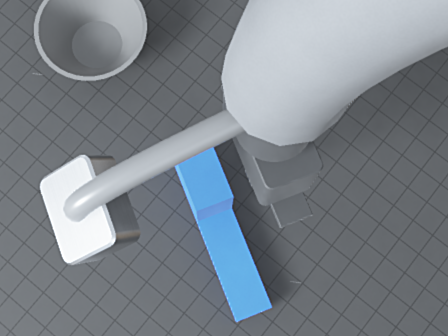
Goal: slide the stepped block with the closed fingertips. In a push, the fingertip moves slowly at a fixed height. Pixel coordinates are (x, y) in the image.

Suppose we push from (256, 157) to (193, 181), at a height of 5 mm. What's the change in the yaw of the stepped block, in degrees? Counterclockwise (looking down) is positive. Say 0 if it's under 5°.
13
